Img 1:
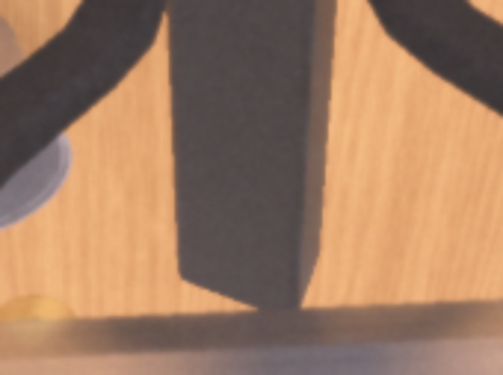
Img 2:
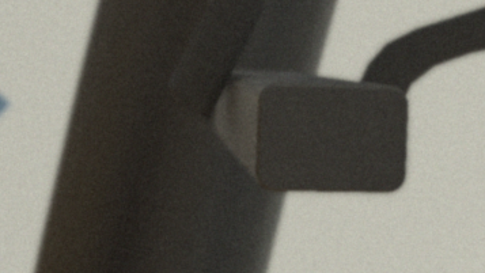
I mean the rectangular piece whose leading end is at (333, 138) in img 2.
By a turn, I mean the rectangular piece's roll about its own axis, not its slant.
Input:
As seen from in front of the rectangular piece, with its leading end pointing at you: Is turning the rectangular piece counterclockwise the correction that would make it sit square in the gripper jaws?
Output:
No
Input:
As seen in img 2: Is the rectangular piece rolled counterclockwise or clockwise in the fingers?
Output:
Counterclockwise
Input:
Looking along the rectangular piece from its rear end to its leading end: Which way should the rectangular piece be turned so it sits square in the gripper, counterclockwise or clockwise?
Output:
Counterclockwise
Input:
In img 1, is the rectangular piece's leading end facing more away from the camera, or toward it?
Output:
Away
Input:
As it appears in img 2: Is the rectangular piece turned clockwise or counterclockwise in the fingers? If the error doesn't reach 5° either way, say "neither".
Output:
Counterclockwise
